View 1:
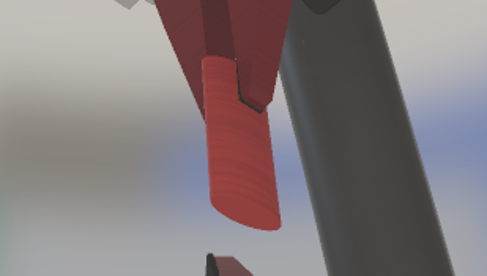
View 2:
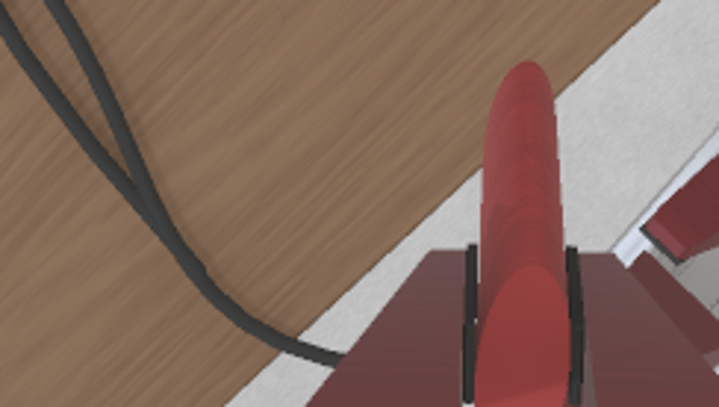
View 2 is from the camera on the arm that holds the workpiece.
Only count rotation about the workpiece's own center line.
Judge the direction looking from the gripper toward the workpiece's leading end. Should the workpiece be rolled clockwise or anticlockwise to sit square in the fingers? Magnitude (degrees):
anticlockwise, 4.3 degrees
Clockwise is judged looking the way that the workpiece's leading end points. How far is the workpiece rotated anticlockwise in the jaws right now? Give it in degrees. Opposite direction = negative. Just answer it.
-4.3
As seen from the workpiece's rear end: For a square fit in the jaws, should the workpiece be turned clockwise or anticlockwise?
anticlockwise
